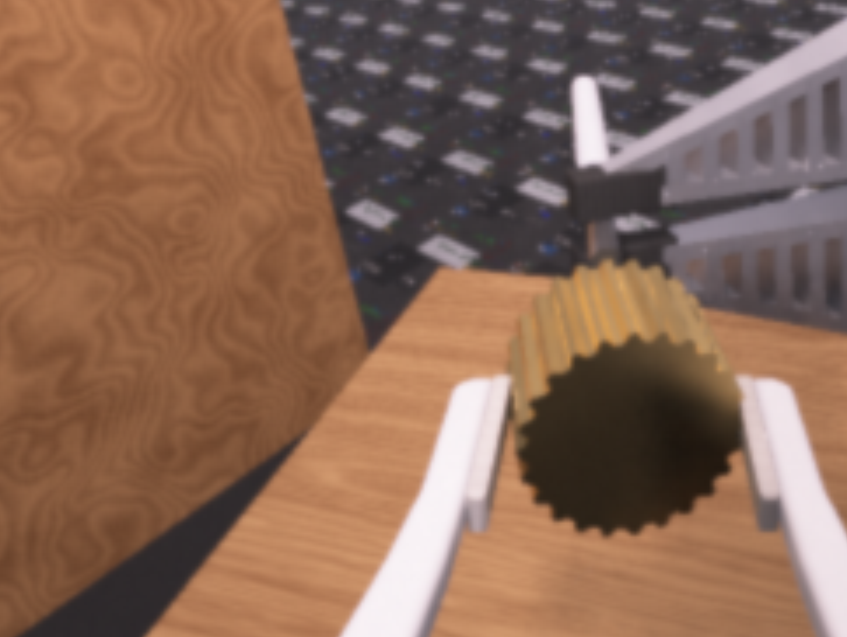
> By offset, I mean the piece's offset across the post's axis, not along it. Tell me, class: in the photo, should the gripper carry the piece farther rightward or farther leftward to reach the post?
It should carry it farther rightward.
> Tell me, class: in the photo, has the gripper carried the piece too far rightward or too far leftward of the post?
It has carried it too far leftward.
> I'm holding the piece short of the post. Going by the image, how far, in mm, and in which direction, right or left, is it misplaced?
1.1 mm, left
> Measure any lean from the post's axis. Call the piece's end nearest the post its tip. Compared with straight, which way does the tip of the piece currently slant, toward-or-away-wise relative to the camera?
Toward the camera
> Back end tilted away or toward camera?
away
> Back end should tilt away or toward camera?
toward
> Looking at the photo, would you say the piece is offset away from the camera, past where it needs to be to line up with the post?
No
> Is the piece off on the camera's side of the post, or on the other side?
the camera's side
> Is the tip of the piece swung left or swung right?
It's swung left.
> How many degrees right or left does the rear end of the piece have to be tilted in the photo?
7° left.
